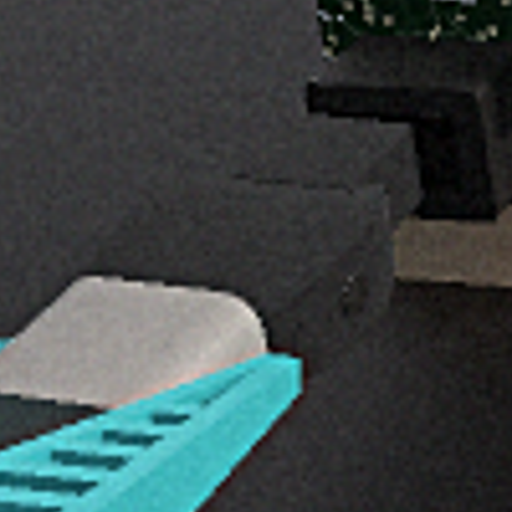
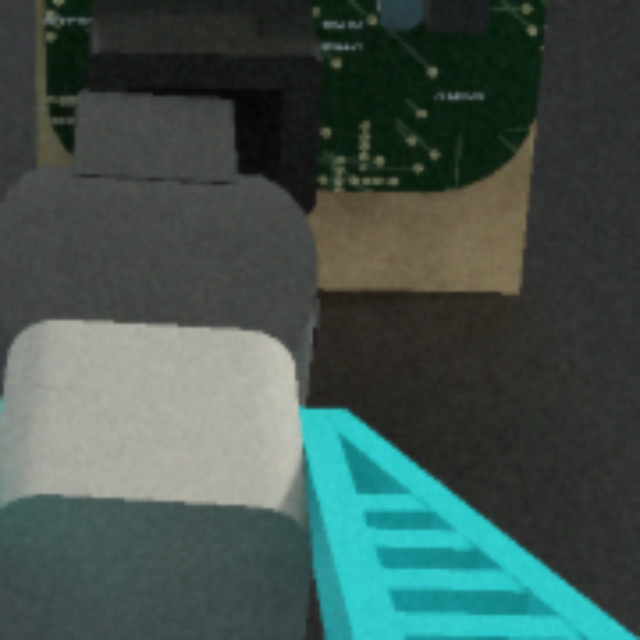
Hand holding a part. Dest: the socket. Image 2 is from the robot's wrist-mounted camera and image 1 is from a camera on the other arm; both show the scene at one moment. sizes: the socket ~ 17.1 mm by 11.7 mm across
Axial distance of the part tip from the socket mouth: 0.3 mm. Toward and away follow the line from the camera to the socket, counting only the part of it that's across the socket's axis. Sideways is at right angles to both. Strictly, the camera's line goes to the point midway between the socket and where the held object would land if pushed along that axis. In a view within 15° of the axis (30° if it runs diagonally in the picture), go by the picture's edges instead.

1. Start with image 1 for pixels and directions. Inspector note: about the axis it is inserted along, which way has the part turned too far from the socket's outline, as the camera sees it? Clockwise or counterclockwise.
clockwise
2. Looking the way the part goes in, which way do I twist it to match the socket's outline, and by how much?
Counterclockwise, 2°
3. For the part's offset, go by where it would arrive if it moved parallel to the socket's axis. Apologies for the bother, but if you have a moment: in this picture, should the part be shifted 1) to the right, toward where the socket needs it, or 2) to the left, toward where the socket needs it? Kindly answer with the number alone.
1
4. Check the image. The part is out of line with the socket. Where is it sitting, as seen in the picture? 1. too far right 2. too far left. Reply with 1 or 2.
2
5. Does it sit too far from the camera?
Yes.
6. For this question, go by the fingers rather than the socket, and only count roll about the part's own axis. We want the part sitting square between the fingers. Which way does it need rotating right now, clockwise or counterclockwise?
It needs rotating counterclockwise, by 2°.
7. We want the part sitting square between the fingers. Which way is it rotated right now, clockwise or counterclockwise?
Right now it's rotated clockwise, by 2°.
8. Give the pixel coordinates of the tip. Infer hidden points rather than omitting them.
(362, 153)
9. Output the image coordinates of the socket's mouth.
(400, 153)
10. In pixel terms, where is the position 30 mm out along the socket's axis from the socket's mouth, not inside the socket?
(281, 279)
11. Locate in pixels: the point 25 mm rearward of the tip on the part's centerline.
(261, 259)
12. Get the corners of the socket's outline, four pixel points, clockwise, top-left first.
(335, 111), (452, 118), (466, 195), (350, 187)
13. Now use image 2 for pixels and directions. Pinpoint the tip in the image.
(152, 137)
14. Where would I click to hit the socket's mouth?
(203, 135)
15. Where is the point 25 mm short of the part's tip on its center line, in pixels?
(150, 278)
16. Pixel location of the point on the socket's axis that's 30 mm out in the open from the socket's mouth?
(210, 304)
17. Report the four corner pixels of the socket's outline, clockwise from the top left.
(125, 86), (283, 89), (279, 182), (124, 179)
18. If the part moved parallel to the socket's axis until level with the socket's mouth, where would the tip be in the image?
(152, 136)
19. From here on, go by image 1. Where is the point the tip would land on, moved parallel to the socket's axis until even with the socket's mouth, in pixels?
(363, 152)
